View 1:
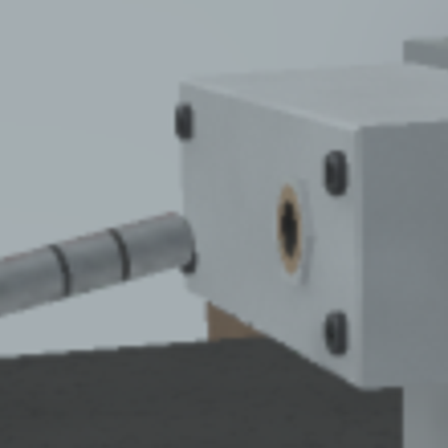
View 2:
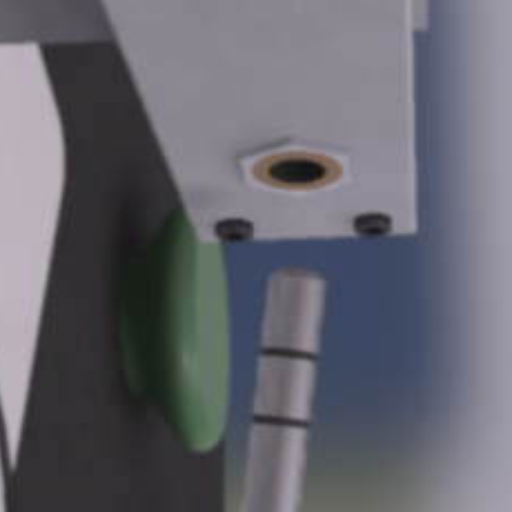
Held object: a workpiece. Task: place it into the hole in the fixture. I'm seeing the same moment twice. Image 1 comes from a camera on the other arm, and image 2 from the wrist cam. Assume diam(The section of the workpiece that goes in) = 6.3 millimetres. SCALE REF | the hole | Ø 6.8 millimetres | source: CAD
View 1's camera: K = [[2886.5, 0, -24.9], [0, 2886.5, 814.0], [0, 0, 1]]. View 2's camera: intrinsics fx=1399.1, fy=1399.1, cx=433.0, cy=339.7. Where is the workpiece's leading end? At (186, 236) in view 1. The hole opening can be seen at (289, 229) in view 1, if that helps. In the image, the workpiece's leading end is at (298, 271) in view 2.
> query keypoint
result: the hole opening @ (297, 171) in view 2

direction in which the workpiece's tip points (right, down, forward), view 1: [0.90, -0.30, 0.30]
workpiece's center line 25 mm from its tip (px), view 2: (272, 493)
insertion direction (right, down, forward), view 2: [-0.04, -0.95, 0.31]
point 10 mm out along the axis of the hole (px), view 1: (206, 235)
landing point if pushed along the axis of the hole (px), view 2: (297, 171)
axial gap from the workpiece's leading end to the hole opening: 12.4 mm
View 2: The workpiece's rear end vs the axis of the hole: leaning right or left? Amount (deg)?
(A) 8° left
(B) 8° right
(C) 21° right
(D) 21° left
A
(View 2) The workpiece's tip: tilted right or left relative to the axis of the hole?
right
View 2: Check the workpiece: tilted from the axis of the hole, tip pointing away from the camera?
no
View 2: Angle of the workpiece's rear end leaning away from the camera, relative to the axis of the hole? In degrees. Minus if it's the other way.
13
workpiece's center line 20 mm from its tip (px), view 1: (31, 279)
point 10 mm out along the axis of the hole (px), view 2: (298, 251)
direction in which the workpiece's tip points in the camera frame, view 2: [0.11, -0.99, 0.09]
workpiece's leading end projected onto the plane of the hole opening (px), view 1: (289, 229)
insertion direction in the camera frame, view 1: [0.98, -0.10, 0.15]
